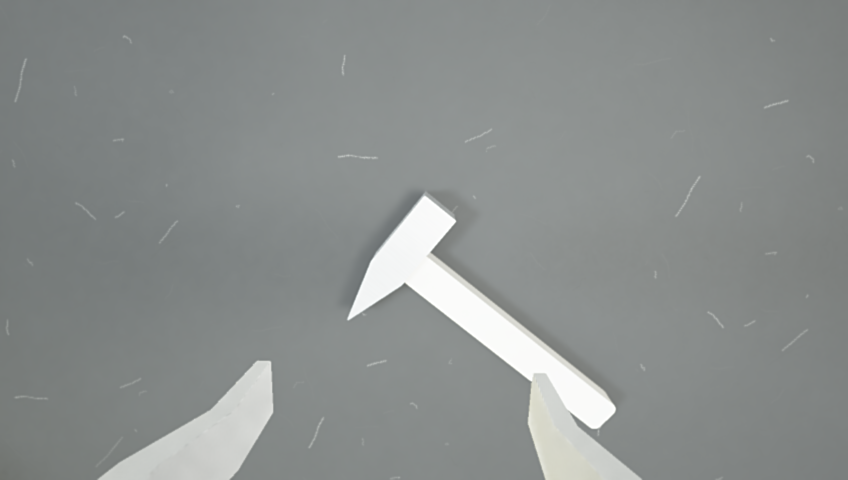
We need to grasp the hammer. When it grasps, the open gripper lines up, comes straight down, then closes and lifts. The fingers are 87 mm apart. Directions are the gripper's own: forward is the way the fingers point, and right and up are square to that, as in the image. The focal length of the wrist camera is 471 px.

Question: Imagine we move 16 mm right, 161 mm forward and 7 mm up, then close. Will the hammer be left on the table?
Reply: Yes

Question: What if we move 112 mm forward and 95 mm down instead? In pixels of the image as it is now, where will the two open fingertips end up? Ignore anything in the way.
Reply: [341, 431] and [483, 437]

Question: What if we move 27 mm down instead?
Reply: [276, 457] and [525, 469]

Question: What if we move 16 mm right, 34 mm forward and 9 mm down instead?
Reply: [340, 364] and [552, 373]

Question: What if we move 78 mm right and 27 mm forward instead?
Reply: [494, 359] and [721, 369]

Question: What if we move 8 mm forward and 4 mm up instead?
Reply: [279, 365] and [526, 375]

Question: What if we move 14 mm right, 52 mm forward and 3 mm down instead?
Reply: [342, 332] and [538, 340]

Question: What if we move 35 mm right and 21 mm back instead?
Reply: [367, 430] and [667, 443]
